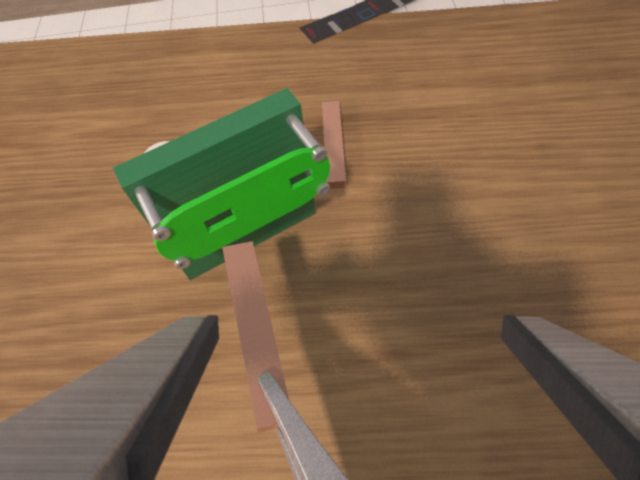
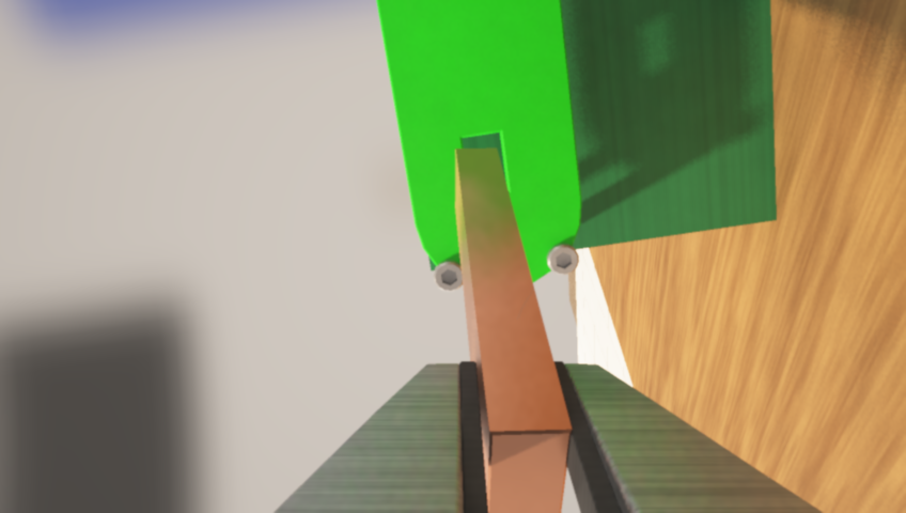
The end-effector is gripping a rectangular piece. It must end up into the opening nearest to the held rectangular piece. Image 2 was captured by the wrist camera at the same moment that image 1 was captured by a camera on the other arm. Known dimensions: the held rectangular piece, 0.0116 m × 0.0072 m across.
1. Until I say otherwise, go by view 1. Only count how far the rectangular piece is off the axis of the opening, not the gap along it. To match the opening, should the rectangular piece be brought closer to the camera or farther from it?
Farther
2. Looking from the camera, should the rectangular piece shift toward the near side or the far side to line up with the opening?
Far side
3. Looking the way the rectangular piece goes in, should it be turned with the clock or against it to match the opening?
Against it
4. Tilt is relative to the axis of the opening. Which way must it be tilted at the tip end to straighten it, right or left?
left
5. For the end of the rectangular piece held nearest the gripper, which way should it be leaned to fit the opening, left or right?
right
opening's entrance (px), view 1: [220, 220]
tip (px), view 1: [238, 248]
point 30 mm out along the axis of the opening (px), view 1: [252, 275]
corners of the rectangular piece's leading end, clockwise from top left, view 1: [222, 246], [252, 241], [253, 250], [224, 256]
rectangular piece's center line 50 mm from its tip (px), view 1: [264, 372]
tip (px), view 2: [475, 178]
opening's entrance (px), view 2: [485, 165]
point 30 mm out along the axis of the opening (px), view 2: [494, 190]
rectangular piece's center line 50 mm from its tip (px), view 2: [506, 355]
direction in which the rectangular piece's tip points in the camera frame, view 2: [-0.04, -0.50, 0.87]
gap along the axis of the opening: 17.8 mm
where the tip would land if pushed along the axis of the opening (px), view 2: [472, 164]
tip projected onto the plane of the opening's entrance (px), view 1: [219, 216]
